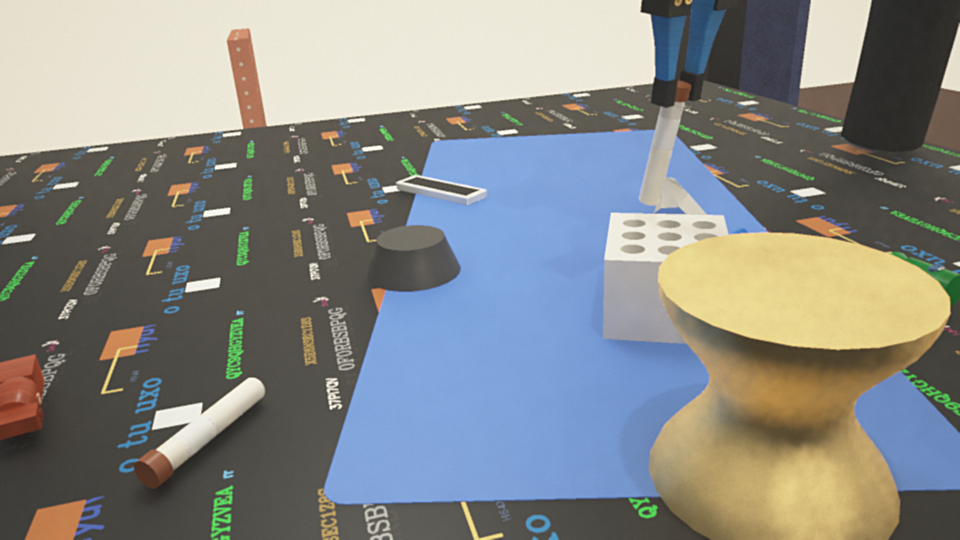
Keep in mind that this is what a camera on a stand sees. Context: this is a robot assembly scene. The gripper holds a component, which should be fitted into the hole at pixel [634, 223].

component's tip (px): (648, 201)
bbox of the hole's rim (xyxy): [622, 219, 645, 227]
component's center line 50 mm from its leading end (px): (667, 124)
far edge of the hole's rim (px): (634, 219)
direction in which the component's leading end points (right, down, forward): [-0.10, 0.85, 0.51]

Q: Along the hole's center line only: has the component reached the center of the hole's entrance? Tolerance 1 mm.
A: no
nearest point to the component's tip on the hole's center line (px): (635, 203)
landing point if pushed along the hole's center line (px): (647, 220)

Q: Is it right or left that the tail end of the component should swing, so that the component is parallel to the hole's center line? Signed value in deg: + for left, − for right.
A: 10

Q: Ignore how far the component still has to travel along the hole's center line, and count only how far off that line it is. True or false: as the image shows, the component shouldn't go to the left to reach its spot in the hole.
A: False

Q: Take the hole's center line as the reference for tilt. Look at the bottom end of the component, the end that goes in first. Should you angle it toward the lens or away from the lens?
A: toward

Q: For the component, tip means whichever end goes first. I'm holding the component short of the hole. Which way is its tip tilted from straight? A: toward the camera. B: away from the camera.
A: B
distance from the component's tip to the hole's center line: 9.6 mm
